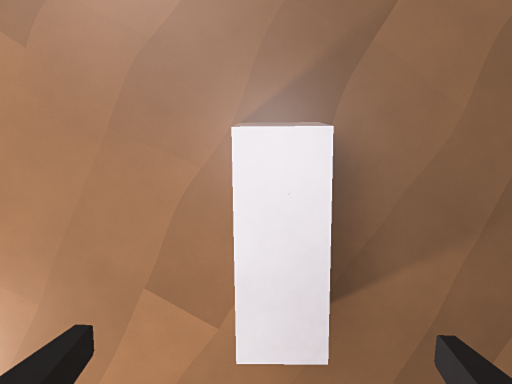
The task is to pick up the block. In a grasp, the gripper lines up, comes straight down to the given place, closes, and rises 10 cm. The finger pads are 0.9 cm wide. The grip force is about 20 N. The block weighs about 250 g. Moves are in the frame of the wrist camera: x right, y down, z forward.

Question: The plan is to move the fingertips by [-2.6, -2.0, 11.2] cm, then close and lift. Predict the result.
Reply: A finger hits the block on the way in.

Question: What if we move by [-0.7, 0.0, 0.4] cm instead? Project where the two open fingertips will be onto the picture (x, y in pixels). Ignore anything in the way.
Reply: [74, 333] and [404, 343]

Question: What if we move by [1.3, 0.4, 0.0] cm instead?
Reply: [140, 351] and [483, 362]
